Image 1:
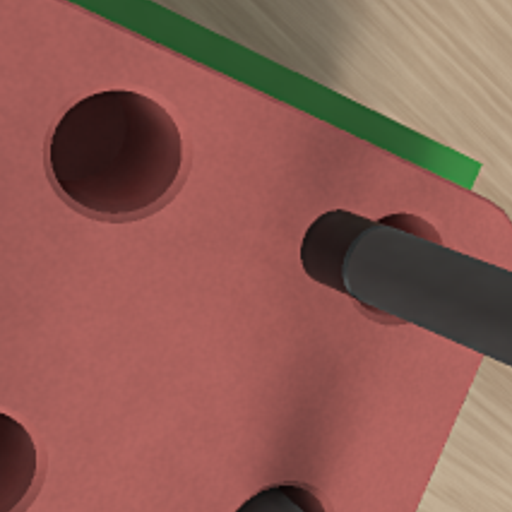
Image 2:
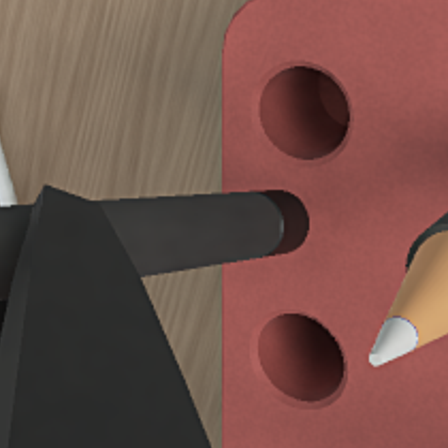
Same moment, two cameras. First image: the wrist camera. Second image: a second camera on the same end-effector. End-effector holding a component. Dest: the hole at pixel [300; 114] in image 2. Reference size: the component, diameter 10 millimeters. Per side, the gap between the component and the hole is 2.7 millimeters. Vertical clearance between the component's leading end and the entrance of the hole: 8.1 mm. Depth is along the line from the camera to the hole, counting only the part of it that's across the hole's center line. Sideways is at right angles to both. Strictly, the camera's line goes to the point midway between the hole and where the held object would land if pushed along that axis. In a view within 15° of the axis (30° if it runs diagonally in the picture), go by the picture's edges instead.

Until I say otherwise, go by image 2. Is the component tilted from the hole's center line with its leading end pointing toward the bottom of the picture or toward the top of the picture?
Down

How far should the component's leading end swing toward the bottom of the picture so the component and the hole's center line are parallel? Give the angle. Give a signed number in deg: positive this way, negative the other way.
-11

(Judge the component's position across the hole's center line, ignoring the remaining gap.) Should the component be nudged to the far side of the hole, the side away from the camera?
No

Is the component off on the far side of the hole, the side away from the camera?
Yes

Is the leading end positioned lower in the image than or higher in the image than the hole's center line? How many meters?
0.013 m lower

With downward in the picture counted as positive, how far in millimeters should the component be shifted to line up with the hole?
-13 mm
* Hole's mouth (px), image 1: (401, 266)
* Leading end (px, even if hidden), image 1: (329, 245)
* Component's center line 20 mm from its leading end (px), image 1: (426, 284)
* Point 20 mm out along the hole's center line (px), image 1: (469, 299)
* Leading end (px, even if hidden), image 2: (282, 221)
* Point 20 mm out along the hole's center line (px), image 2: (245, 139)
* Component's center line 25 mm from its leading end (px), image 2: (203, 230)
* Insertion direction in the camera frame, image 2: [0.60, -0.16, 0.78]
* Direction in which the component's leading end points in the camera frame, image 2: [0.62, 0.05, 0.78]
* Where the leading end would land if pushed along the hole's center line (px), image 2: (302, 208)
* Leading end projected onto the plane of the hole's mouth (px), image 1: (305, 232)
